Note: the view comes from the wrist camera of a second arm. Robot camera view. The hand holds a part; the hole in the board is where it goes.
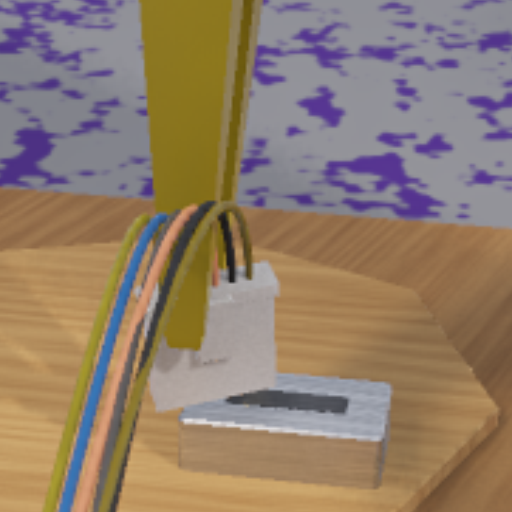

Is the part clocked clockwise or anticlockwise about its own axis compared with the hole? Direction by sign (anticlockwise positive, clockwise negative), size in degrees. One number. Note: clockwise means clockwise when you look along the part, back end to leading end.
+26

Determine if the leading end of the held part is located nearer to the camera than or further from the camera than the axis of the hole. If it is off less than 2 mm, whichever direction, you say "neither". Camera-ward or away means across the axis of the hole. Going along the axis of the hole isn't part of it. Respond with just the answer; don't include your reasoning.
nearer

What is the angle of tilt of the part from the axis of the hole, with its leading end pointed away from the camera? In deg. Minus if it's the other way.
+13

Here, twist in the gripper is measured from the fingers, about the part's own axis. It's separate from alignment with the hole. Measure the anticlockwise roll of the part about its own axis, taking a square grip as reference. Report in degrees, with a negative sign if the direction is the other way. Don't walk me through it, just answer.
+25

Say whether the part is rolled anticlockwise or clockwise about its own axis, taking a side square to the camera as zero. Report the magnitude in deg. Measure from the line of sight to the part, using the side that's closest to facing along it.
13 deg anticlockwise

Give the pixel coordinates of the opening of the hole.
[287, 400]

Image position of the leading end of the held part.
[213, 390]

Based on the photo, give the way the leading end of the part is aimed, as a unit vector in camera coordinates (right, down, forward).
[0.03, 0.74, 0.68]

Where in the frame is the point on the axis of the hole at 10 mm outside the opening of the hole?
[289, 341]

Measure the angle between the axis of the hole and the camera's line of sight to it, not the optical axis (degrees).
60

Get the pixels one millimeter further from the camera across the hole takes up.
3.3

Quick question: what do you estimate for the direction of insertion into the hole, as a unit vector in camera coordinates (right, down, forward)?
[-0.02, 0.87, 0.50]

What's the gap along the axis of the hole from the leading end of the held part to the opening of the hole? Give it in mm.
3.2 mm

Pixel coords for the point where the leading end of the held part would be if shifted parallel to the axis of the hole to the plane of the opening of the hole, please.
[213, 409]

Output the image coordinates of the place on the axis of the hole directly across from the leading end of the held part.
[287, 381]
